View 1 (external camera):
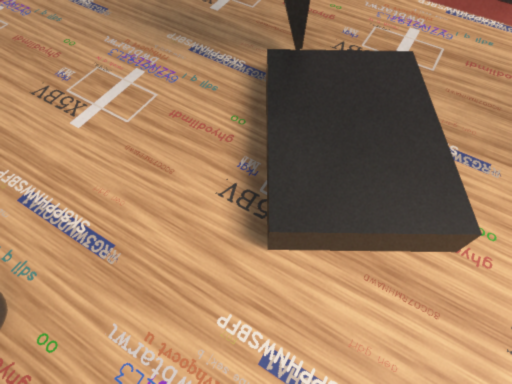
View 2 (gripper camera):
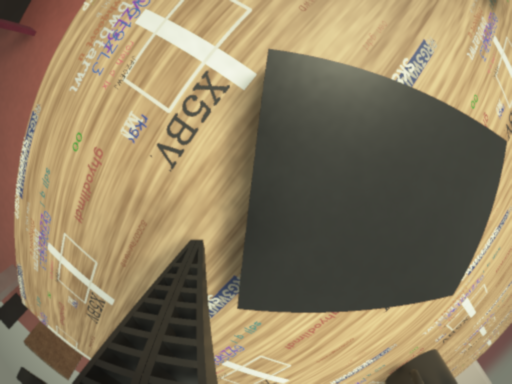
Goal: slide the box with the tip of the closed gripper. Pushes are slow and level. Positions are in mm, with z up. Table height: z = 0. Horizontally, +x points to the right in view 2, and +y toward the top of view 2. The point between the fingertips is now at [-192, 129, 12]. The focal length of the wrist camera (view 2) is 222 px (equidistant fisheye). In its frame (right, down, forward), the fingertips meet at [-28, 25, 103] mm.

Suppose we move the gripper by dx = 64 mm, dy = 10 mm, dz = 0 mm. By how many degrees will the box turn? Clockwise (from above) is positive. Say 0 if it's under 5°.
0
